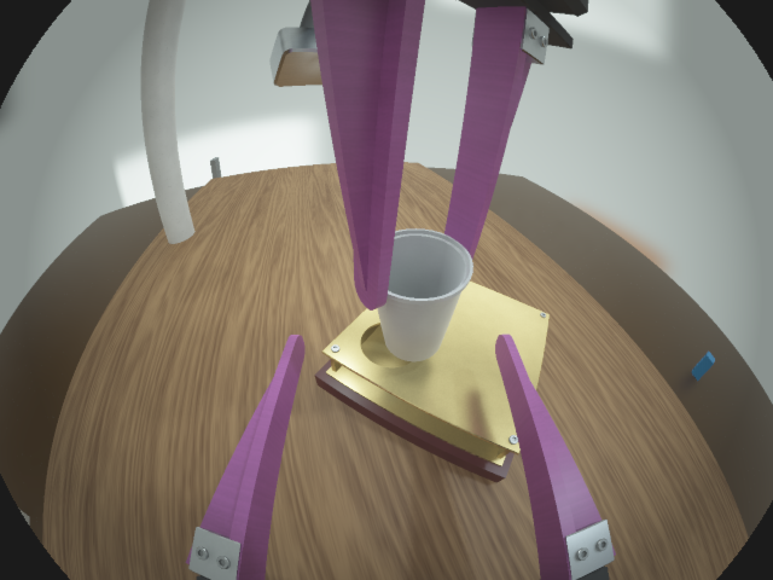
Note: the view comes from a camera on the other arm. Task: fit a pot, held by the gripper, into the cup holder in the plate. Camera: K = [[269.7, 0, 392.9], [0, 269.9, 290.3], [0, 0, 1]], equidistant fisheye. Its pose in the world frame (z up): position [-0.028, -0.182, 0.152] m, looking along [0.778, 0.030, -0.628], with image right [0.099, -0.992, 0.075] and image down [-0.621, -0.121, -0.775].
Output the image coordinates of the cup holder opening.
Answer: (390, 343)

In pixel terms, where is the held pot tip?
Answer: (413, 336)

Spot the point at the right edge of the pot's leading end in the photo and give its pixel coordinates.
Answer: (441, 339)

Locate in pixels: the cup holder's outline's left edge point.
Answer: (361, 338)

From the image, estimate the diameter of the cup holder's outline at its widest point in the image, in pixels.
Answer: 60 px

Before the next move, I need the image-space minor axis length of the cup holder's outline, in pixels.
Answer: 46 px

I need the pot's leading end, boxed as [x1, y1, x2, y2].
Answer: [384, 314, 441, 361]

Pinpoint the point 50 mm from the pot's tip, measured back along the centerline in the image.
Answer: (418, 263)

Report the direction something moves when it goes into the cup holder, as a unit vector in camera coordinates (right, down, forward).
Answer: [-0.08, 0.77, 0.63]

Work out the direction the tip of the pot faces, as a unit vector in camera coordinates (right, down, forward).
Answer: [0.02, 0.68, 0.73]

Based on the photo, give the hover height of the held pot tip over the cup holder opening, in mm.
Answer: 12.2 mm

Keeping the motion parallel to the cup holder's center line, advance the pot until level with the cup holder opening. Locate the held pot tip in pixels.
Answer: (410, 350)

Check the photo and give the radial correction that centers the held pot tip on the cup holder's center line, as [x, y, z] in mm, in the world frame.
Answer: [3.9, 11.5, 0.0]

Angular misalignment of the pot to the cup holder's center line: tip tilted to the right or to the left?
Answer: right

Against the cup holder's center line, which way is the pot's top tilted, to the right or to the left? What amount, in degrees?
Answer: left, 4°

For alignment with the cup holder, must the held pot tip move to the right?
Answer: no

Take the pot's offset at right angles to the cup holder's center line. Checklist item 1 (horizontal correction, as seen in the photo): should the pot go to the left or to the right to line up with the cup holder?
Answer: Left

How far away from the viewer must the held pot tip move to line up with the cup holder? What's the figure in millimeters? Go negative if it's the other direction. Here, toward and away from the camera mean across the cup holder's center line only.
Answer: 3.5

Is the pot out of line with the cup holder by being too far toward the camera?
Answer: Yes

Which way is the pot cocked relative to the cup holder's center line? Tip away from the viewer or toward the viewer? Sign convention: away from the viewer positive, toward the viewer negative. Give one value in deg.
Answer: 8

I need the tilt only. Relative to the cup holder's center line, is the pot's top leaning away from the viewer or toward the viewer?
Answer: toward

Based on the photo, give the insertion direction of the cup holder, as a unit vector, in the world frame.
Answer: [0.00, 0.00, -1.00]

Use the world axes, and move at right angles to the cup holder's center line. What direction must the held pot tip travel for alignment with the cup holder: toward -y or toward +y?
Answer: +y

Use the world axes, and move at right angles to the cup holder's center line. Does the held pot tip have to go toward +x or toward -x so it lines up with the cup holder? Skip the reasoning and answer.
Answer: +x
